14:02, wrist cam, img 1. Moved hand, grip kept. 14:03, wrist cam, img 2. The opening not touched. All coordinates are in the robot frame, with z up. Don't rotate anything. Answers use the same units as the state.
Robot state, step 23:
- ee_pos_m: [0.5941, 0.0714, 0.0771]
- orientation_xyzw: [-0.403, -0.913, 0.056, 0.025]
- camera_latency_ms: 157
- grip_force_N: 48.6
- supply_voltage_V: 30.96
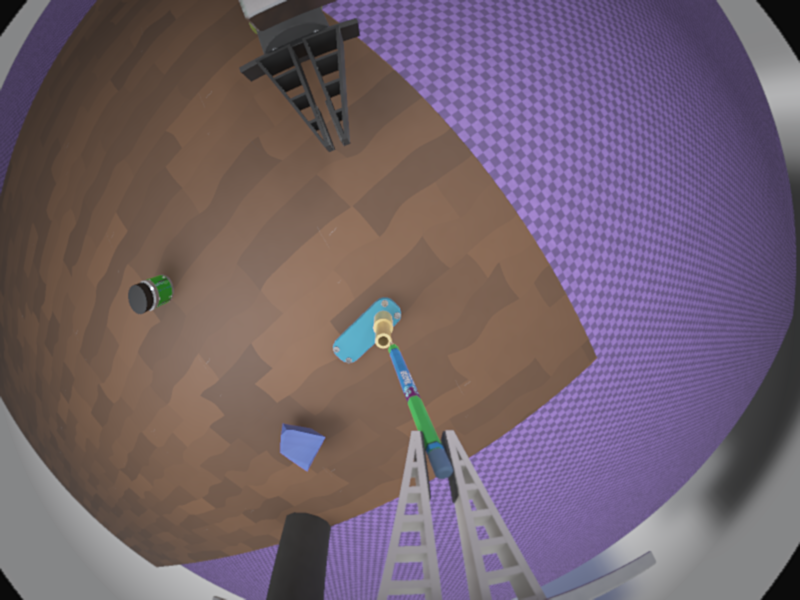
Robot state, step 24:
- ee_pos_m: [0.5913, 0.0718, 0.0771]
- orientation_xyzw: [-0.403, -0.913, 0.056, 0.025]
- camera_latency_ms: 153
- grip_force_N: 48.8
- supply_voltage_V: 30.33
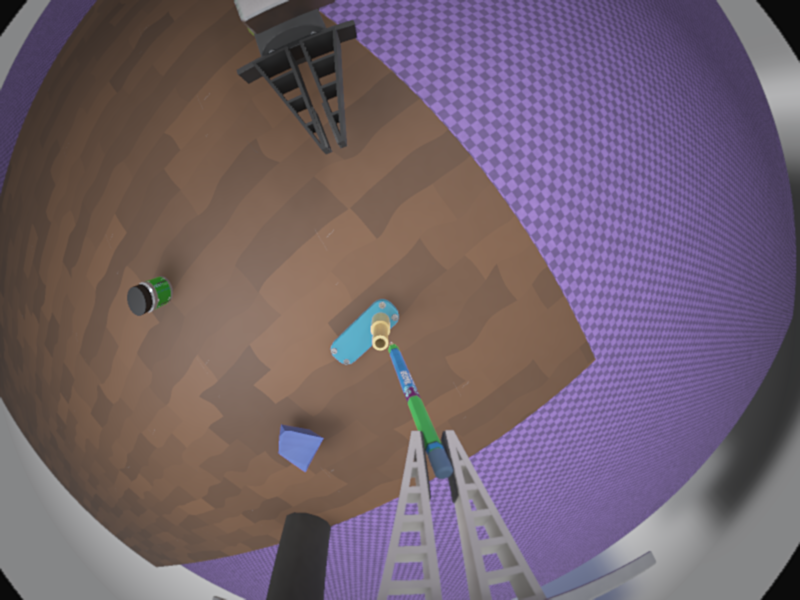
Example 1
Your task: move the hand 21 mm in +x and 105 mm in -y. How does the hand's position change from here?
[0.0210, -0.1050, 0.0000]

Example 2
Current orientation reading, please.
[-0.403, -0.913, 0.056, 0.025]

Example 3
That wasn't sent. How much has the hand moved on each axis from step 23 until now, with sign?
[-0.0028, 0.0004, 0.0000]
